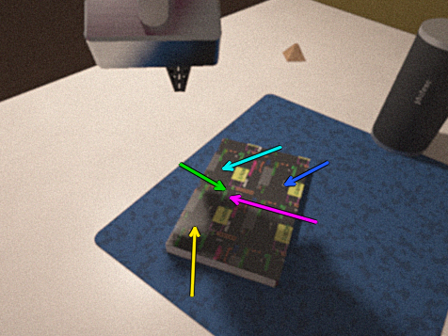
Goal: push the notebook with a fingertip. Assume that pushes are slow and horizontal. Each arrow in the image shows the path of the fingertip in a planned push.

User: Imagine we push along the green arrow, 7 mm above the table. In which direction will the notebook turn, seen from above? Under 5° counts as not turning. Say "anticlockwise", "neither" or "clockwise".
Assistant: neither
